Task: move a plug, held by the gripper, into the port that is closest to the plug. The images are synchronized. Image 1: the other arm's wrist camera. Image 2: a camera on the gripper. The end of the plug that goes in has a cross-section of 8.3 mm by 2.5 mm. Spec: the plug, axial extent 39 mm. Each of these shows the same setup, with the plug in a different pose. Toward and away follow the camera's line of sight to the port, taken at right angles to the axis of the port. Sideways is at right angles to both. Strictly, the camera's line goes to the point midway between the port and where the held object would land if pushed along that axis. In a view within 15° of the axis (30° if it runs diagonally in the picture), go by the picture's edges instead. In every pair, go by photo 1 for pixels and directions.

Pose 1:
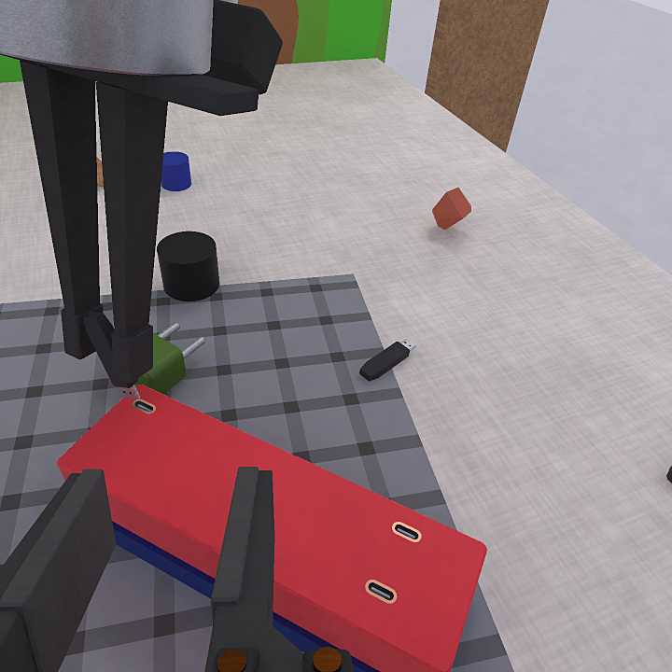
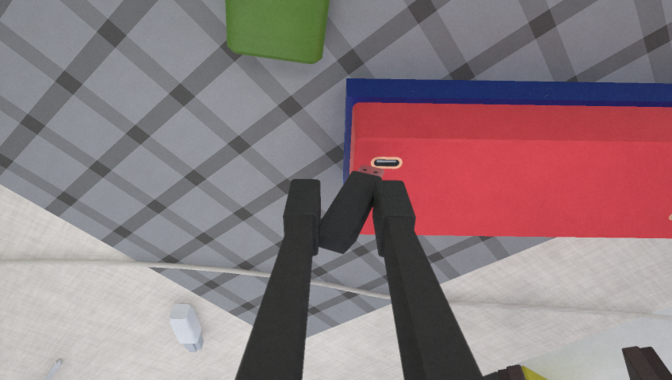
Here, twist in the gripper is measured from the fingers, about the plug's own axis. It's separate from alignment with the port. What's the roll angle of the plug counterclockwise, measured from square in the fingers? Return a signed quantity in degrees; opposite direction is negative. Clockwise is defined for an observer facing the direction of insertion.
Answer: -1
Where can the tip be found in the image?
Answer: (132, 397)

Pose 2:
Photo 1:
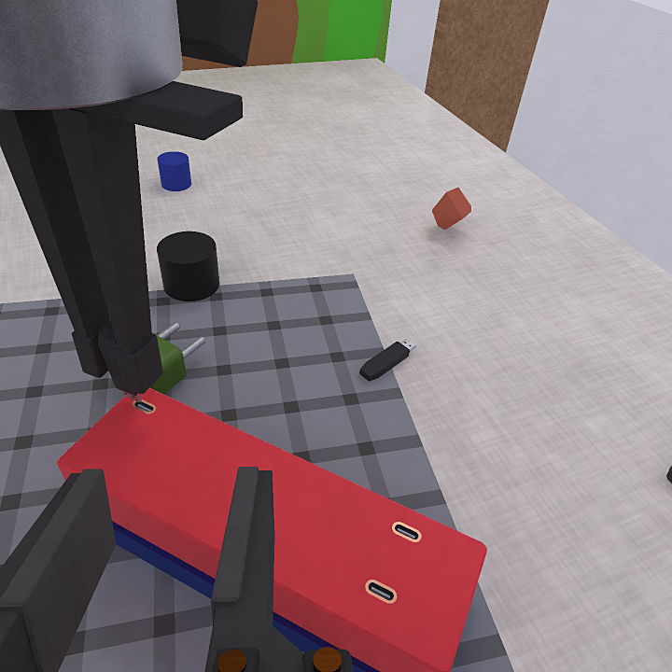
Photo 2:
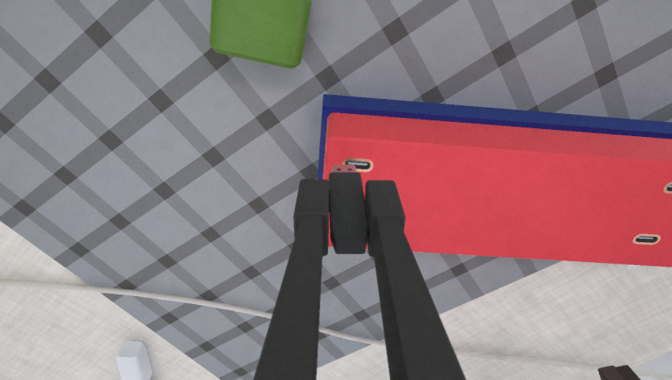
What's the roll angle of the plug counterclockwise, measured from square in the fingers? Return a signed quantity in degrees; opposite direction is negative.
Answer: 0
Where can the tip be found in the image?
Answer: (133, 397)

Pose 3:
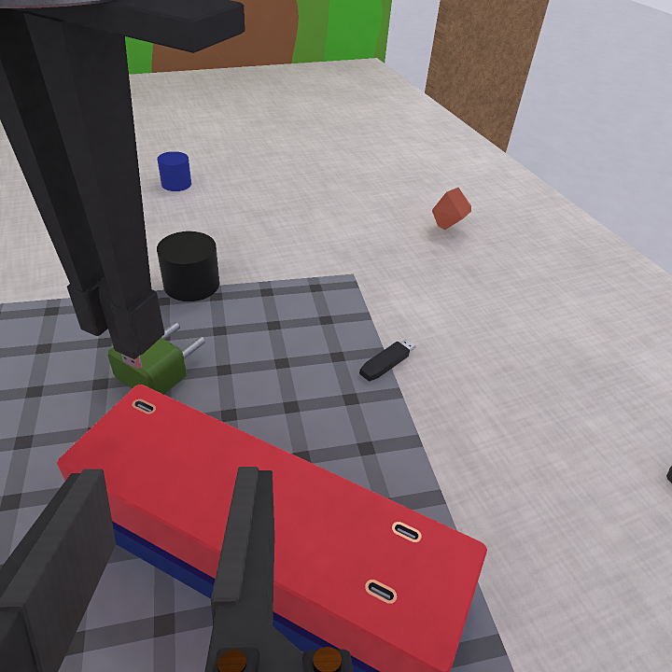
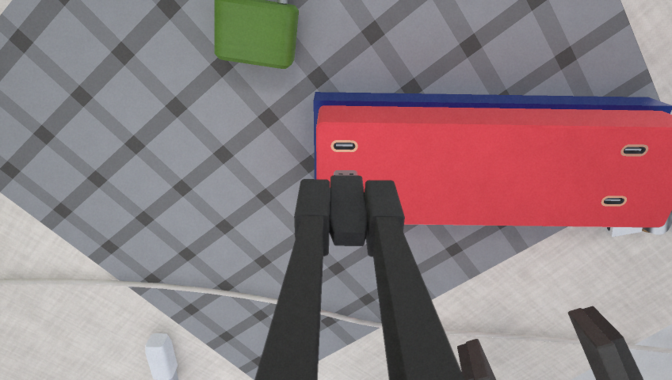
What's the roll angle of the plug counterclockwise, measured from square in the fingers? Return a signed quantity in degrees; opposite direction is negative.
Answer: 0
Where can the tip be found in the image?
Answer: (132, 363)

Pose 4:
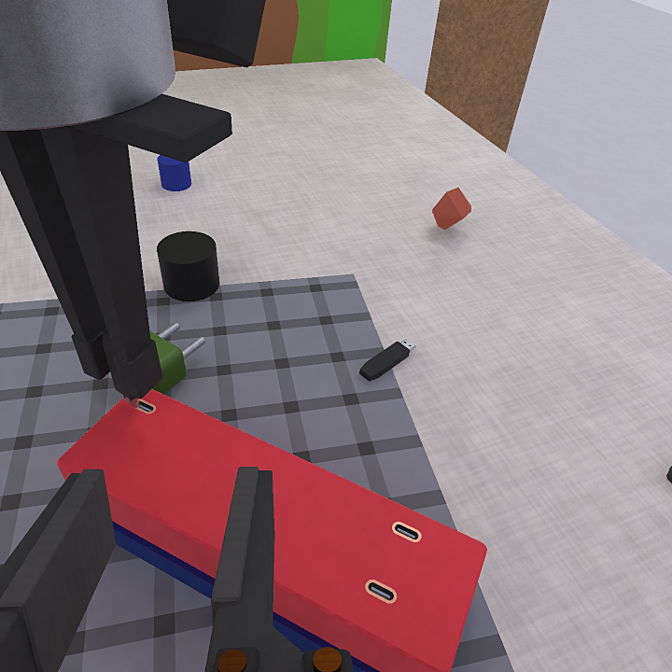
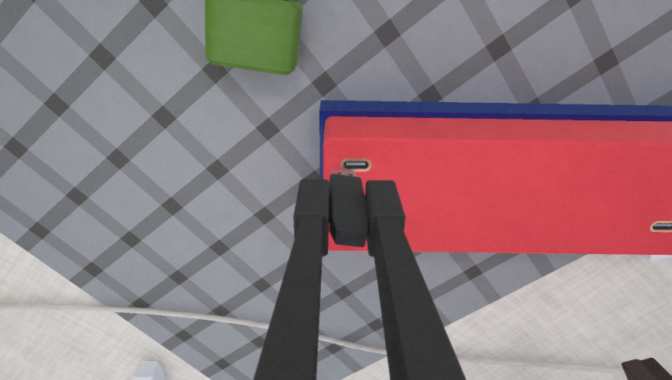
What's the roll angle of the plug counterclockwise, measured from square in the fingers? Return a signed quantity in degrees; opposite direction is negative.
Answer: -8
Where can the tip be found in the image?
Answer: (131, 402)

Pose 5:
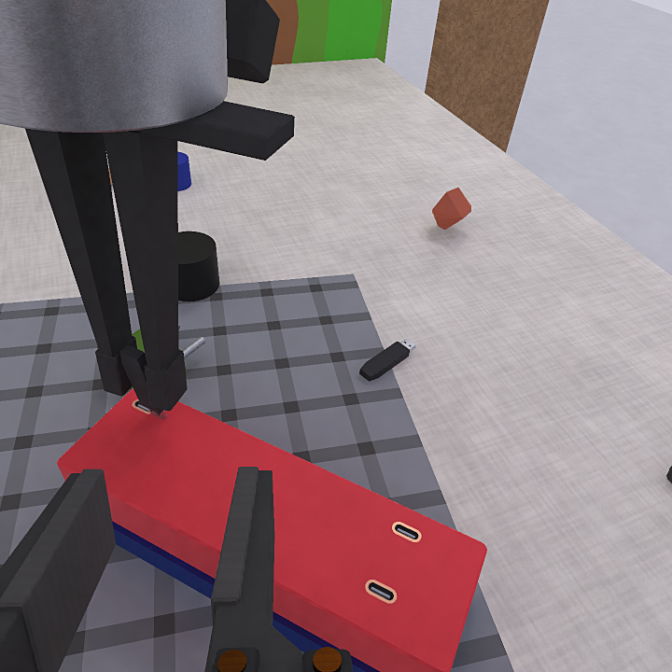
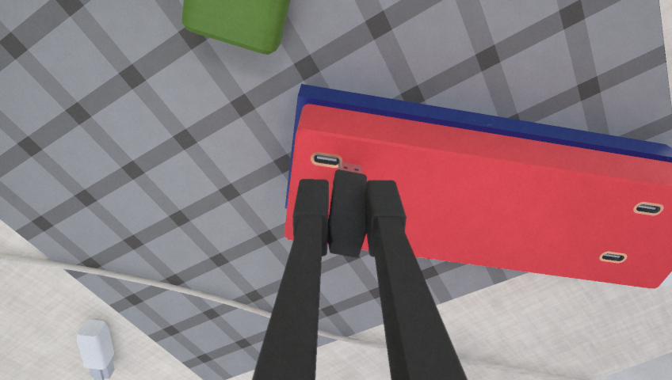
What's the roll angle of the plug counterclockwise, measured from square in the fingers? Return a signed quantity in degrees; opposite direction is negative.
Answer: -9
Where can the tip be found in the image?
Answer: (158, 414)

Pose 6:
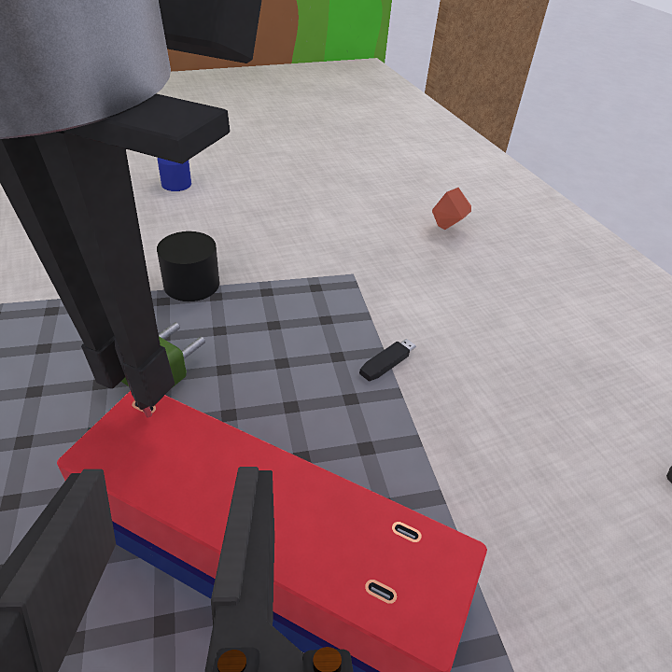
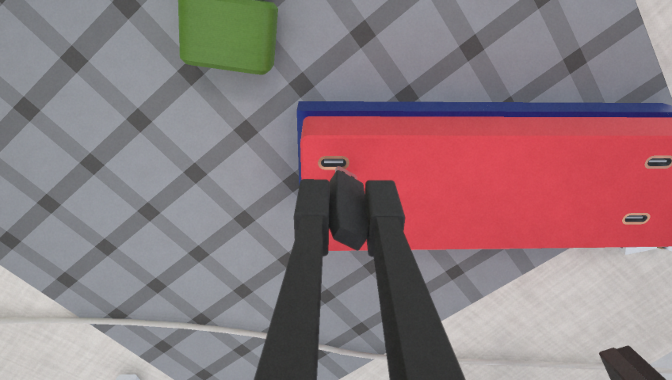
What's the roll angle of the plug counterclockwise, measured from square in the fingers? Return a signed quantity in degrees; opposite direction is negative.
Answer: -30
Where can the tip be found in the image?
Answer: (146, 410)
